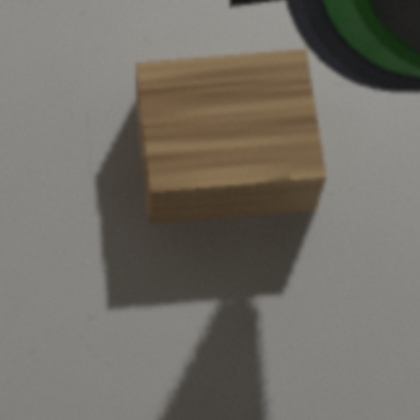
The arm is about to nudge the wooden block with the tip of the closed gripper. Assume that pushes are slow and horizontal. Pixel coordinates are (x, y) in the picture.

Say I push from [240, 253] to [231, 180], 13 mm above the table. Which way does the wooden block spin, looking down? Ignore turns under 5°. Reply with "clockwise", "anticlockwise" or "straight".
straight

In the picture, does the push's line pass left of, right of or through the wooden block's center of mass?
Through it

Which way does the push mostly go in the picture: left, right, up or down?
up
